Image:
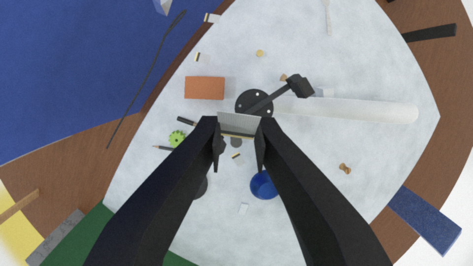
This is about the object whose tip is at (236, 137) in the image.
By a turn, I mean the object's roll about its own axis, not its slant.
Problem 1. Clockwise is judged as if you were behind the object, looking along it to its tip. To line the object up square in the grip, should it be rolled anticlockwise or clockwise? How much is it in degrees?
Anticlockwise, 7 deg

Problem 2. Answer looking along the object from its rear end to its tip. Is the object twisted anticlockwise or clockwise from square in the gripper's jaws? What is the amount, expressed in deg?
Clockwise, 7 deg
